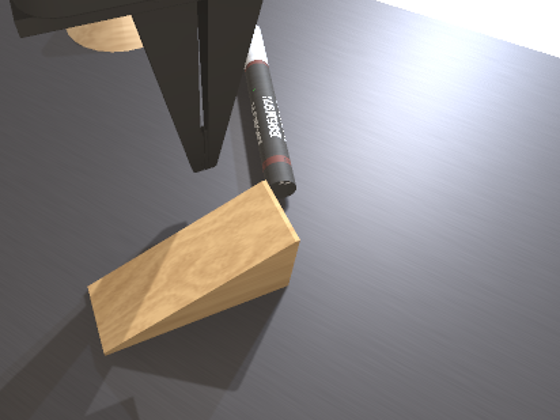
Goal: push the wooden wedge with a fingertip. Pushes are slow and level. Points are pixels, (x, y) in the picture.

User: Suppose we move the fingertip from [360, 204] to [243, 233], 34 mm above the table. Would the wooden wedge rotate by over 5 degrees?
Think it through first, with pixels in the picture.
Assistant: In the picture, it goes mostly left.
The center of mass is at [214, 263]. Projected to the push's height, it's at [213, 243].
The push's line passes through the center of mass.
Pushing left, through the center of mass, slides it with almost no turn.
Answer: No.
